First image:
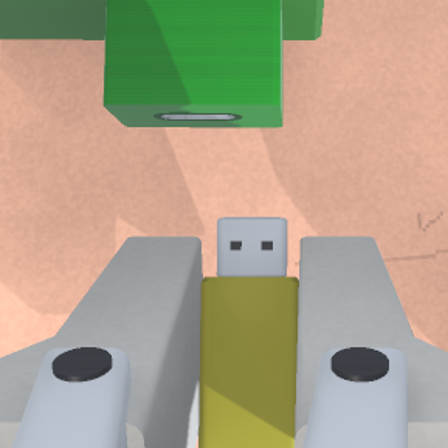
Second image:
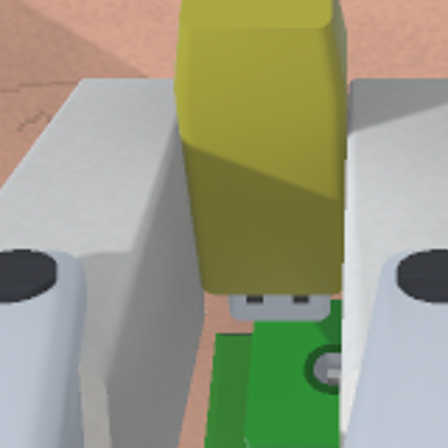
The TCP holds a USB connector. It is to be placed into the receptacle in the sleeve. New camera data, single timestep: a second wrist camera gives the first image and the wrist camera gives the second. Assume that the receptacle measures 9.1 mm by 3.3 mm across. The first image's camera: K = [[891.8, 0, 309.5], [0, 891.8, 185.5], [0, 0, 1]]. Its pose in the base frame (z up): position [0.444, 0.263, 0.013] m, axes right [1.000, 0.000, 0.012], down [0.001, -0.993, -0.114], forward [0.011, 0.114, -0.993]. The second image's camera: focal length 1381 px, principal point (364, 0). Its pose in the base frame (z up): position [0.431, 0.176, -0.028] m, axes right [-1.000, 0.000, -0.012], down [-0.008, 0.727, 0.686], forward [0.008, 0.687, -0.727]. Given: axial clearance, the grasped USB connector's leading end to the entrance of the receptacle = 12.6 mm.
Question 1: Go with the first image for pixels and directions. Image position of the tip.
(252, 218)
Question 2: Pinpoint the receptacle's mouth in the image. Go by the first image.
(198, 116)
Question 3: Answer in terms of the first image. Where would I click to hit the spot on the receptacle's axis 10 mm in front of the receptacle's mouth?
(196, 197)
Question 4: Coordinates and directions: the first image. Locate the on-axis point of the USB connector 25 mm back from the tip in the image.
(250, 434)
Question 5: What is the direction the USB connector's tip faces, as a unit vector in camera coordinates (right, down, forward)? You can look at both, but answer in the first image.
[0.00, -0.99, 0.11]
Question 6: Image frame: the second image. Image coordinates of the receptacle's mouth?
(364, 369)
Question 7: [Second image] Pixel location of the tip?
(280, 309)
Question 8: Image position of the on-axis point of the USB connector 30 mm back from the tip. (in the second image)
(261, 52)
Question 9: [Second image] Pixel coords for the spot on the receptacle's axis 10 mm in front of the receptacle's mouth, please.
(364, 304)
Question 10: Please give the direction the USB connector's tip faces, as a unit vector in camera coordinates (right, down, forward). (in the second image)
[0.00, 0.73, 0.69]
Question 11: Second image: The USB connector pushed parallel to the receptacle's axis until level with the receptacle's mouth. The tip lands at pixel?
(286, 392)
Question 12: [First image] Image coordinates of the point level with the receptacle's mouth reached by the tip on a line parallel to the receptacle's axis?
(253, 113)
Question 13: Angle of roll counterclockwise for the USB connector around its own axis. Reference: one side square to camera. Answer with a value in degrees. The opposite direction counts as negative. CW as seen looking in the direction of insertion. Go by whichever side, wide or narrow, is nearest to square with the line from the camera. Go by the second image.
-6
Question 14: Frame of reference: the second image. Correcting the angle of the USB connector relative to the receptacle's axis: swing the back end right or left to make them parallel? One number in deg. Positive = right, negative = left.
0
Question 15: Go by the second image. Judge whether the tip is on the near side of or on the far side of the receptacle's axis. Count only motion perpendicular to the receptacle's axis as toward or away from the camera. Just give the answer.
Near side
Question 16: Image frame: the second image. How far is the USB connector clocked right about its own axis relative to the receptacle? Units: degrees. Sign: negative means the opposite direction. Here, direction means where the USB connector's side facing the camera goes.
1
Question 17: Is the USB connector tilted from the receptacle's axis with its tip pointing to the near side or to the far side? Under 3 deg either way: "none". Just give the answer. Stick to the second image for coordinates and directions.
none
